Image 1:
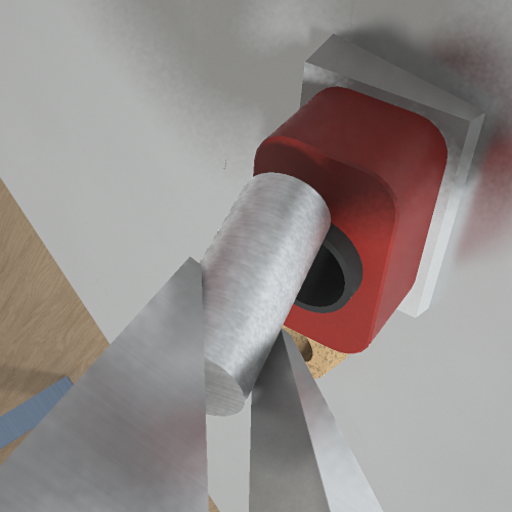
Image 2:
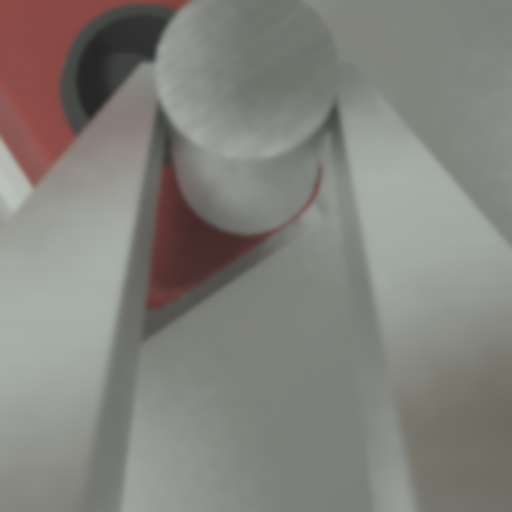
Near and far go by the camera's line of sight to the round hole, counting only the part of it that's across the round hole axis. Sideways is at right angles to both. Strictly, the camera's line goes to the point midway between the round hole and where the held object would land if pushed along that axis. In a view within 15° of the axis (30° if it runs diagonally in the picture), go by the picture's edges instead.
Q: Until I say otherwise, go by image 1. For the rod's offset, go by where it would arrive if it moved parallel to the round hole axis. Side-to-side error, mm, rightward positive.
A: -13 mm

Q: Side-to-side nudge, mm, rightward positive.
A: 13 mm

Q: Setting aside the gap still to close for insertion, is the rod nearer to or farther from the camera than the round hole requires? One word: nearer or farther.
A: nearer

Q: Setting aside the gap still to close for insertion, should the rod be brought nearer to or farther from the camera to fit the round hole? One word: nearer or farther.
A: farther

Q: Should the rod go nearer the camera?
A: No

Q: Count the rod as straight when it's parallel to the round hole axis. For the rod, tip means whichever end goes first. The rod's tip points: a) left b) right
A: a

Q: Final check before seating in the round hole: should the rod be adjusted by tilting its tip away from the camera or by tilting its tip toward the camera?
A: It should be adjusted by tilting its tip 2° away from the camera.

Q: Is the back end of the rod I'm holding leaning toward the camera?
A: No.

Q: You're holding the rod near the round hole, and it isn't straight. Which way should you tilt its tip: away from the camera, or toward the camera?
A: away
